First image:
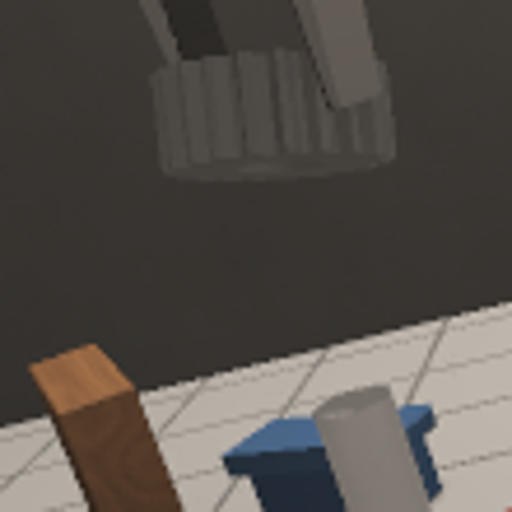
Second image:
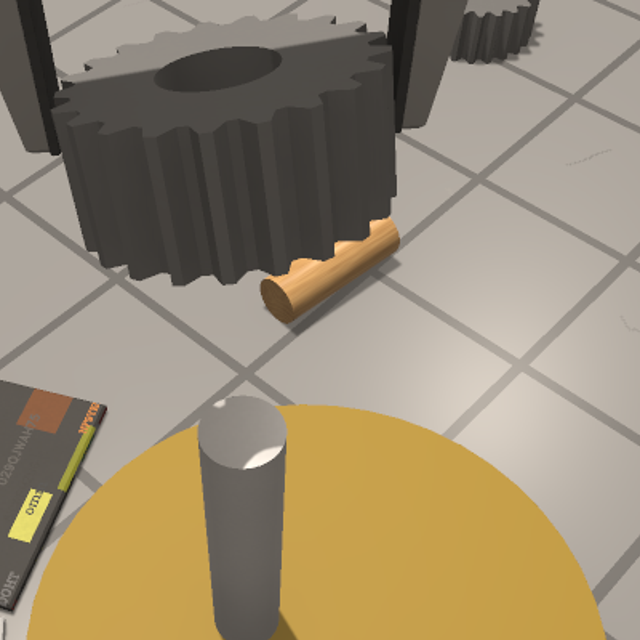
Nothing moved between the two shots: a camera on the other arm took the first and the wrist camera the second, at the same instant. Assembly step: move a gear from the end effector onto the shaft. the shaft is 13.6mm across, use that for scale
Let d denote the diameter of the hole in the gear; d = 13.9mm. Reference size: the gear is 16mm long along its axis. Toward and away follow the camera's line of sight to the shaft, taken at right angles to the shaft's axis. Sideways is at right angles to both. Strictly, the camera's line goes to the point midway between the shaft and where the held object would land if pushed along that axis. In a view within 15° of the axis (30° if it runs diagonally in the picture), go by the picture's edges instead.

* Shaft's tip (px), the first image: [351, 401]
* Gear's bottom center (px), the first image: [282, 167]
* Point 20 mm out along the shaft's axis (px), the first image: [314, 295]
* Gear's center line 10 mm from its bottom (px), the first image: [275, 107]
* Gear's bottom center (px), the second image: [237, 207]
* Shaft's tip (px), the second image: [242, 431]
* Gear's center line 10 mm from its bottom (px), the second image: [225, 122]
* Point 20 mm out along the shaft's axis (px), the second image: [239, 345]
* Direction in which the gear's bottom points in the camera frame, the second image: [0.15, 0.76, 0.63]
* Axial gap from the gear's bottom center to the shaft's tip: 42.0 mm
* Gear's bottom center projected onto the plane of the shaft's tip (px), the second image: [242, 419]
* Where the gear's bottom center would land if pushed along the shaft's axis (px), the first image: [363, 396]

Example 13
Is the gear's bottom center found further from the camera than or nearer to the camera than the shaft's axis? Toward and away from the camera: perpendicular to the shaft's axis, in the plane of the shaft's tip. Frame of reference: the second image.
Further

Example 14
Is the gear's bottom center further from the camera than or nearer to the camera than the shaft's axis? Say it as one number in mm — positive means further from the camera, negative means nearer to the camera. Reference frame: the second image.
2.3

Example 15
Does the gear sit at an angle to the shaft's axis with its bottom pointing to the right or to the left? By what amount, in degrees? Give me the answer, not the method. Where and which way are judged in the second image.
6.4° right

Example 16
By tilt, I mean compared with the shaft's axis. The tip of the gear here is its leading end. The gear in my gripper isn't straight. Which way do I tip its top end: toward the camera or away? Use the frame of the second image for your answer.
Toward the camera.

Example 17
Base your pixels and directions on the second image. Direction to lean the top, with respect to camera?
Toward the camera.
